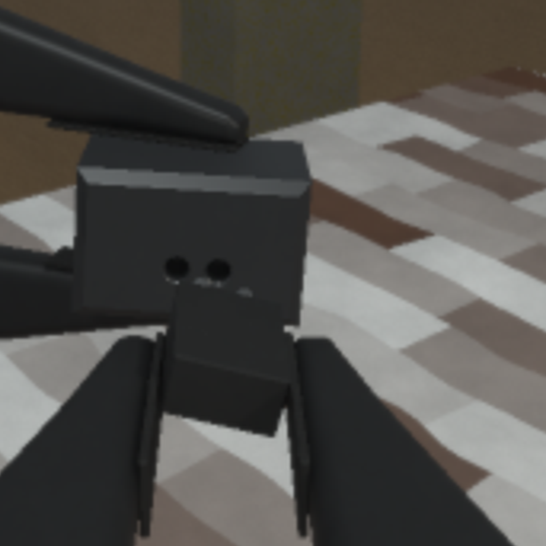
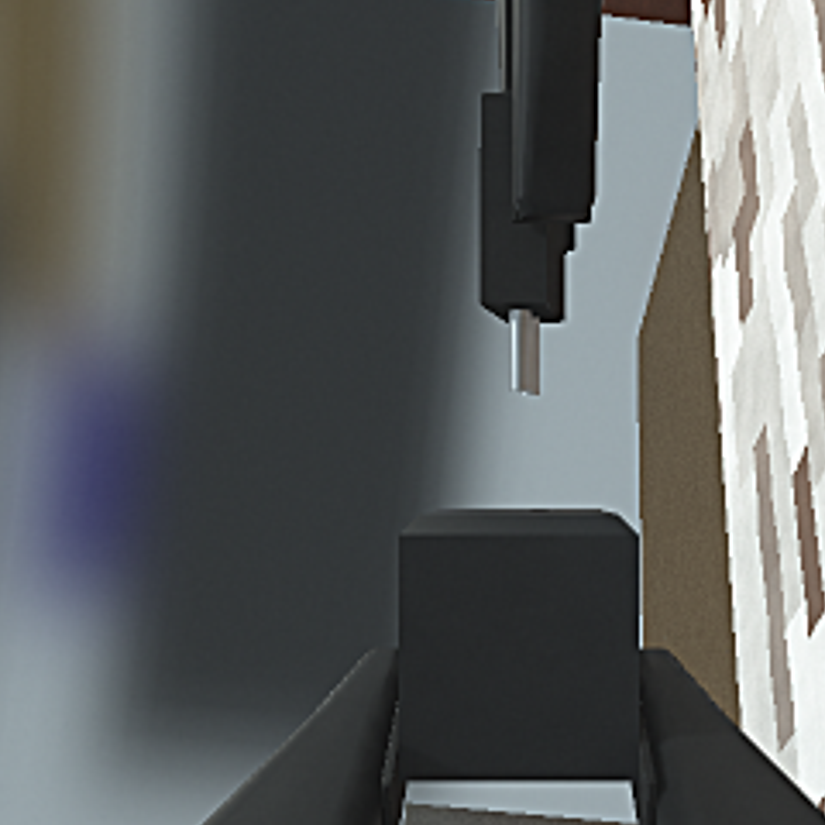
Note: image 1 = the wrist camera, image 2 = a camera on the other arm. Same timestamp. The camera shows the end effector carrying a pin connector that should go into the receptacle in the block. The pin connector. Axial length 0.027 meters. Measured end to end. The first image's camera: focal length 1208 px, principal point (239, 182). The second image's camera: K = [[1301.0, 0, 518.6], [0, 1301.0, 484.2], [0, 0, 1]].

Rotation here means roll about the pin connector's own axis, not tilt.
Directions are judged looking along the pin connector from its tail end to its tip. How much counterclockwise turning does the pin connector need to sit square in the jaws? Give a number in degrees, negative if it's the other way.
14
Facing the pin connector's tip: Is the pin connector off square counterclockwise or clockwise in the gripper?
counterclockwise
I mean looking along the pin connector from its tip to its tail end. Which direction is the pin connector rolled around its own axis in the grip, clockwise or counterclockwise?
counterclockwise
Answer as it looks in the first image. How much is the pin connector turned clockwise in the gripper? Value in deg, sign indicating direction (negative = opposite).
14
